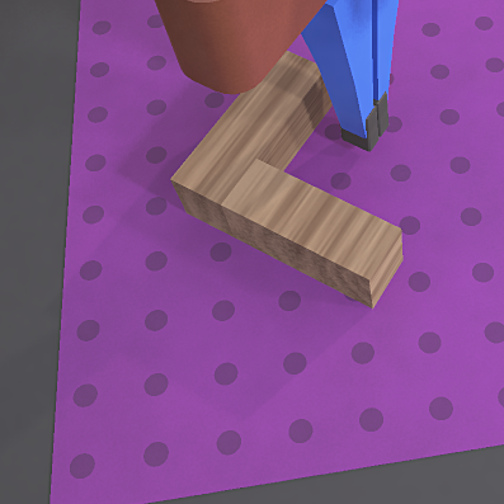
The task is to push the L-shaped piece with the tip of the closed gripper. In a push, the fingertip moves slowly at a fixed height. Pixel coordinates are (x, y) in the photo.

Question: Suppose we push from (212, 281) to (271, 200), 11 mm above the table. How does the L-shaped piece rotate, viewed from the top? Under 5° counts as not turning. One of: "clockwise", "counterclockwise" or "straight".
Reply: straight
